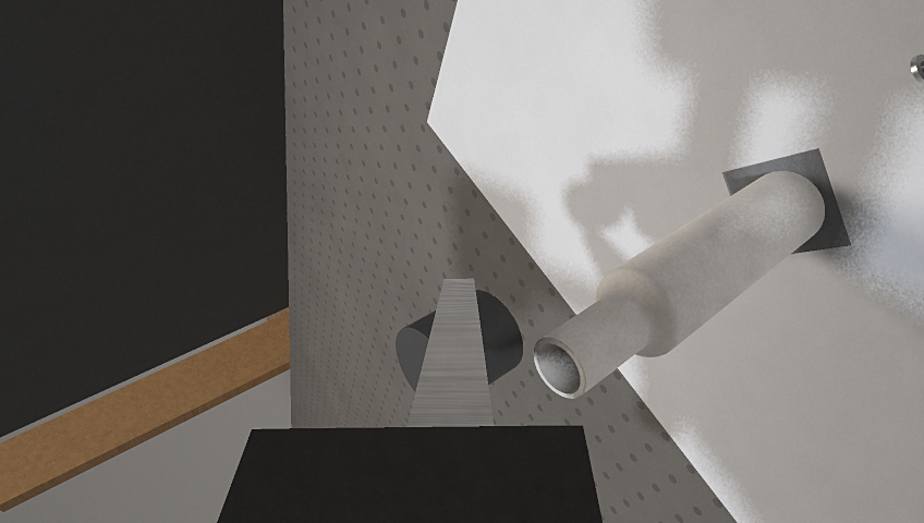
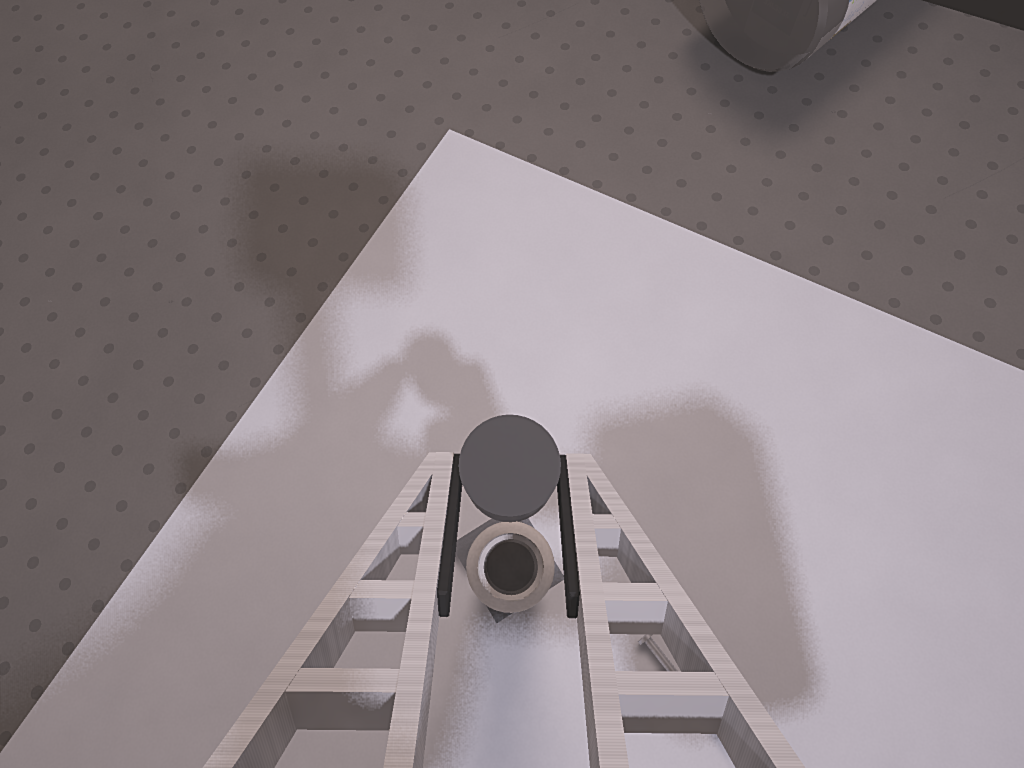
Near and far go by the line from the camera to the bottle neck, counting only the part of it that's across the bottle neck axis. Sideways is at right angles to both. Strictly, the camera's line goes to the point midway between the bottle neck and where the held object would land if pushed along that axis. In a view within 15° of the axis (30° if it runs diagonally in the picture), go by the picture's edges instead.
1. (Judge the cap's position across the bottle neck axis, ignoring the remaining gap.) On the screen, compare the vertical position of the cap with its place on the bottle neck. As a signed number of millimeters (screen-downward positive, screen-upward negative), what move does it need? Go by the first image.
+12.6 mm
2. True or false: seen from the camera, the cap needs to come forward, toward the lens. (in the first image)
True
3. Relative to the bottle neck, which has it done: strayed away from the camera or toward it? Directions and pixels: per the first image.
away
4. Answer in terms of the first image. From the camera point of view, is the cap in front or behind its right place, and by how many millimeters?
Behind, 10.6 mm
